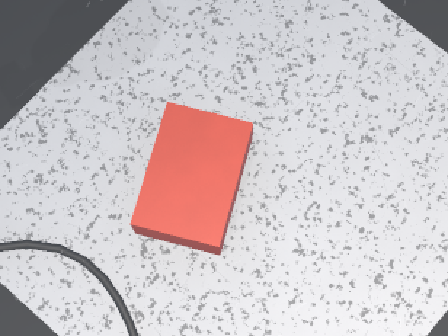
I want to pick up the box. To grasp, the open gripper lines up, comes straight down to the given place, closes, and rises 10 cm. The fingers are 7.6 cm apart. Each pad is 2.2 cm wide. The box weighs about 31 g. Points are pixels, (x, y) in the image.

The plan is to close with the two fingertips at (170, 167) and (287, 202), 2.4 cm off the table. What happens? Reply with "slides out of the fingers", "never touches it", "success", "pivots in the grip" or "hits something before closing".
hits something before closing
